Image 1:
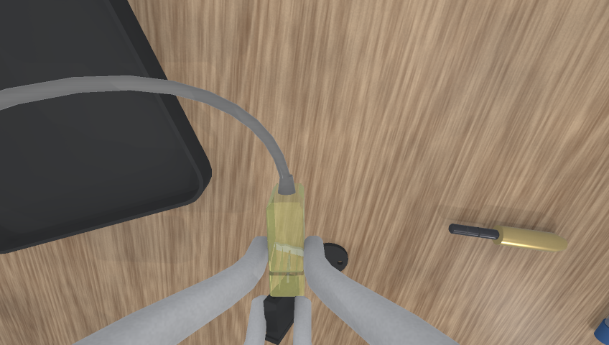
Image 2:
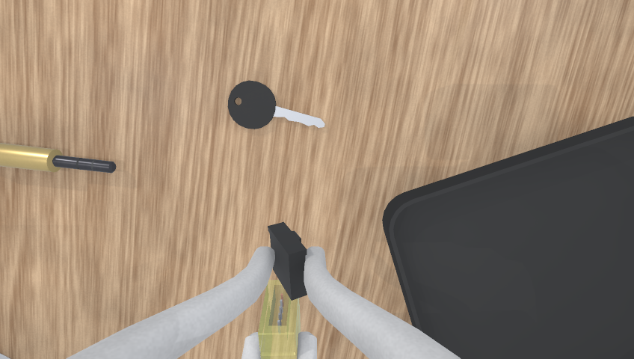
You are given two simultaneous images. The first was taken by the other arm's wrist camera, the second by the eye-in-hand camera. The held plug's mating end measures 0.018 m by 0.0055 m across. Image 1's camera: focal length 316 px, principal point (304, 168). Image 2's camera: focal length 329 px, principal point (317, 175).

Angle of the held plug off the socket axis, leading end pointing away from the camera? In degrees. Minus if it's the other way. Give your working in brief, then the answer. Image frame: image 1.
Leading end at (281, 287)
10 mm back along its center line: (283, 308)
If it were straight, that would be at (282, 309)
The difference has a component of 1.0 px farther from the camera
At about 1.68 px/mm, that's 1.0 / 1.68 = 0.6 mm
Its back end leans asin(0.6 / 10) = 3° that way, so its leading end points closer to the camera
So: -3

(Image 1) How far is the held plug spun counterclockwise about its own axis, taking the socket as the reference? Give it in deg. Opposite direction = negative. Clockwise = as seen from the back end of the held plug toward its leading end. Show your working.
Across its leading end, its midline runs from (275, 285) to (288, 289)
Matched to the socket, that would run from (274, 287) to (288, 287)
So it's rolled about 26° counterclockwise
So: 26

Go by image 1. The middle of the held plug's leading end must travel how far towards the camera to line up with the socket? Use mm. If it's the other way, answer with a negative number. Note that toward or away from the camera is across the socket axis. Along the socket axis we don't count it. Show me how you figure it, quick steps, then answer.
Image 1: leading end at (281, 287), socket at (289, 276)
Image 2: leading end at (289, 282), socket at (280, 303)
Let g be the gap along the axis, d the offset away from image 1's camera, and s the offset to the right in image 1
s ≈ -2.9 mm
In image 1 it looks 4.0 mm out along the axis: 0.84 g - 0.54 d - 0.01 s = 4.0
In image 2 it looks 6.5 mm out along the axis: 0.7 g + 0.69 d + 0.17 s = 6.5
Solving: g = 6.8 mm, d = 3.2 mm
So: 3.2

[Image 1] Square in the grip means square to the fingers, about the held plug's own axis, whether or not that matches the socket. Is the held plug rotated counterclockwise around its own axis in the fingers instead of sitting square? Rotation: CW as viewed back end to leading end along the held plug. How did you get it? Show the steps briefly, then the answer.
Across its leading end, its midline runs from (275, 285) to (288, 289)
Square in the fingers, that would run from (274, 287) to (288, 287)
So it's rolled about 26° counterclockwise
So: Yes

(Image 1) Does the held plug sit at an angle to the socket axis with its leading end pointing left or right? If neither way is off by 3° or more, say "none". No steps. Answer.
none
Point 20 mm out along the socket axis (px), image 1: (290, 321)
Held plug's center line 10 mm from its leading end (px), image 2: (287, 257)
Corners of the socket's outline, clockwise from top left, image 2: (274, 284), (290, 284), (286, 325), (268, 325)
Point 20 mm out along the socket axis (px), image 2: (276, 256)
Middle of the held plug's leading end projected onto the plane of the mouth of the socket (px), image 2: (289, 297)
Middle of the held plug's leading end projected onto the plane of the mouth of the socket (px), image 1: (281, 272)

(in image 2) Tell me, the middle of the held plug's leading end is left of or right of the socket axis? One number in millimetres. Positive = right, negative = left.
3.5

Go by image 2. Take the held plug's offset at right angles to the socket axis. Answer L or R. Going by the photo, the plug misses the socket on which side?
R
